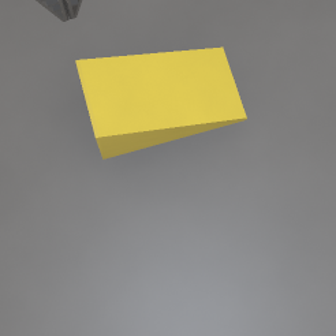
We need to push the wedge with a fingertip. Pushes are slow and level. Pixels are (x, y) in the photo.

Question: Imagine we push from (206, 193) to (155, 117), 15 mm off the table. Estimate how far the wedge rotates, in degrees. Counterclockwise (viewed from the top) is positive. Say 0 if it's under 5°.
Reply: 0
